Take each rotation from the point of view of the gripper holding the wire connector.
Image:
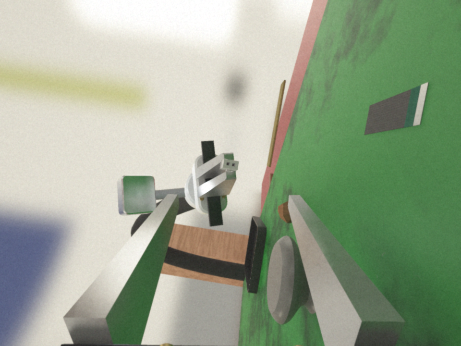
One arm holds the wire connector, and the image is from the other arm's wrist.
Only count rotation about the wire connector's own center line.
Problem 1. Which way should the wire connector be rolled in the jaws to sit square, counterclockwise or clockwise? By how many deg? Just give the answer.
clockwise, 15.3 degrees

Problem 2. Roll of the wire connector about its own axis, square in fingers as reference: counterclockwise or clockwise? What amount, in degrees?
counterclockwise, 15.3 degrees
